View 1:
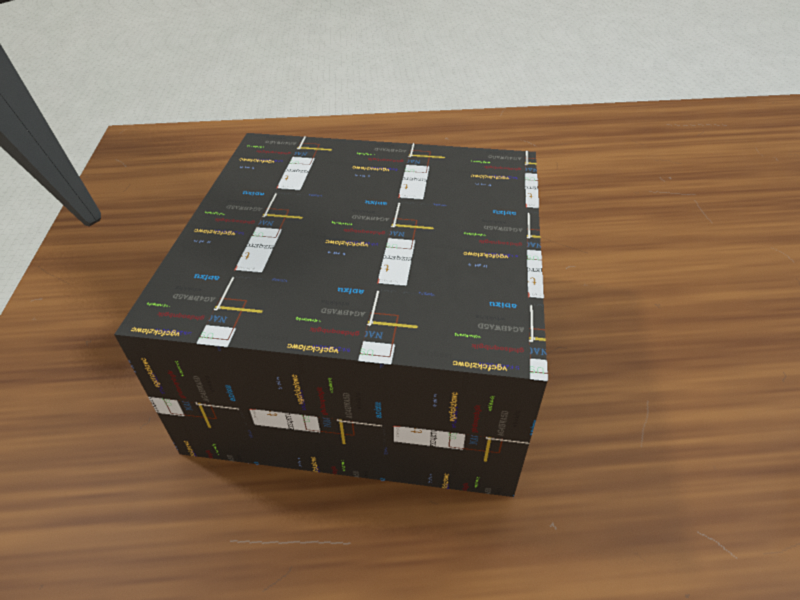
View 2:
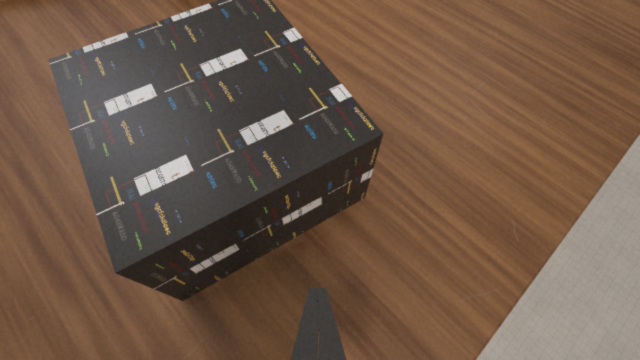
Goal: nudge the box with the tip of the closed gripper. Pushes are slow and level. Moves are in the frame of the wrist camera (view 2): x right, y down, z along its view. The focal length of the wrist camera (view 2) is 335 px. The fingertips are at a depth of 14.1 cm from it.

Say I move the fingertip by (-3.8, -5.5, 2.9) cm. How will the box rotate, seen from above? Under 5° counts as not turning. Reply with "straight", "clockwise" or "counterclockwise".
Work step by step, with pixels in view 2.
The push goes from (317, 291) to (243, 164).
In view 2, it goes mostly up.
The center of mass is at (222, 135). Projected to the push's height, it's at (209, 105).
The push's line passes through the center of mass.
Pushing up, through the center of mass, slides it with almost no turn.
Answer: straight

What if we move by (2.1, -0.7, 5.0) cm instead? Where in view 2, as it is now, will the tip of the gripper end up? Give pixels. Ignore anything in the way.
(354, 250)

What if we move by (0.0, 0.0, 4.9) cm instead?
(318, 263)

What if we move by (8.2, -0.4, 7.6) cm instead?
(444, 246)

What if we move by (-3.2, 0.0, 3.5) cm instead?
(257, 269)

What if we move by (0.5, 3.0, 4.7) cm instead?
(326, 317)

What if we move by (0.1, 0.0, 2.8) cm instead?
(320, 273)
